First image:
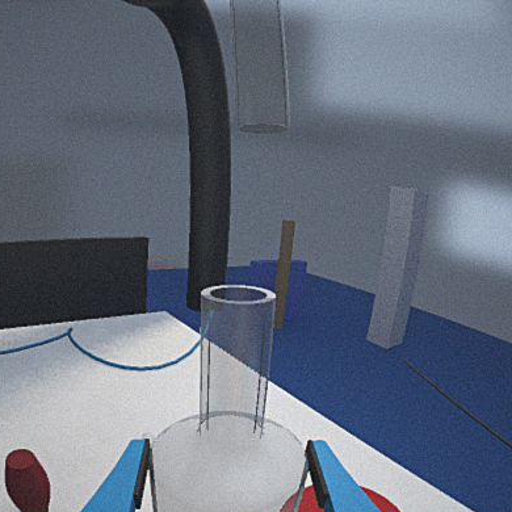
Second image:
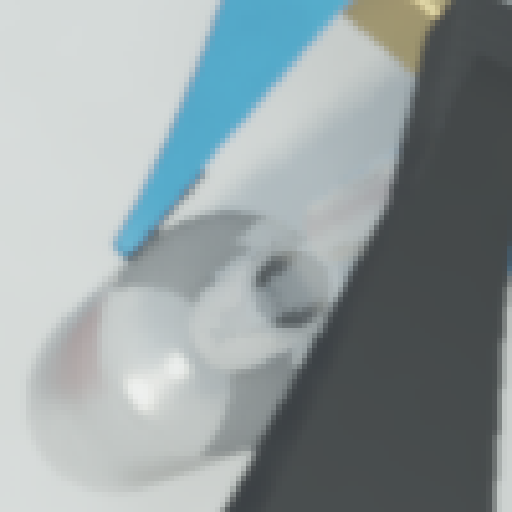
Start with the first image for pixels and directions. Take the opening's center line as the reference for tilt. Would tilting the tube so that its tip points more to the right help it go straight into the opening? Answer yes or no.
no
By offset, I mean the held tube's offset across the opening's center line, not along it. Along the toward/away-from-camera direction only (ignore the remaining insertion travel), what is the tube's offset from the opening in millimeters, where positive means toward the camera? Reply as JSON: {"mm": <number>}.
{"mm": 1.0}
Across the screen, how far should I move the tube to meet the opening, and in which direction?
3.6 mm to the left
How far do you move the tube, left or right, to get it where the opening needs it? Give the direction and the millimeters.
3.6 mm left
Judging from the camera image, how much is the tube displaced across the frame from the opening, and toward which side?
3.6 mm toward the right
